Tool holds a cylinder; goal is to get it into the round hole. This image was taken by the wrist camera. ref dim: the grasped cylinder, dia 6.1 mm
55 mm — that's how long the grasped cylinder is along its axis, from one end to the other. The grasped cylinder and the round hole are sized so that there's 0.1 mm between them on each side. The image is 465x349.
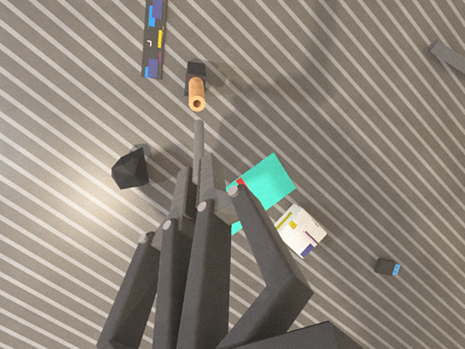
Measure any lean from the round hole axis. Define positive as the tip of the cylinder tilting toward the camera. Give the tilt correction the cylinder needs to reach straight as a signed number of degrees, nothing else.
-2
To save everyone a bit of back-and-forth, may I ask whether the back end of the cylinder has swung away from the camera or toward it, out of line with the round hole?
Away
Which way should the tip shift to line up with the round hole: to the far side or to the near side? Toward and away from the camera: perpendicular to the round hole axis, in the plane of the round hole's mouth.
far side
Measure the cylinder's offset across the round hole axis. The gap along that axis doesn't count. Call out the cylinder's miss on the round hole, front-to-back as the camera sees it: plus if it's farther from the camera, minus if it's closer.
-2.5 mm
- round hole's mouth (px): [197, 103]
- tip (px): [199, 123]
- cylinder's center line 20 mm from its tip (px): [199, 141]
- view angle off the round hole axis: 25°
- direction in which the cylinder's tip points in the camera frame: [-0.07, -0.65, 0.75]
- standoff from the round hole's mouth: 35.1 mm
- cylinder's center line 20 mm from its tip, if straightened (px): [200, 140]
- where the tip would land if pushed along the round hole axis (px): [197, 100]
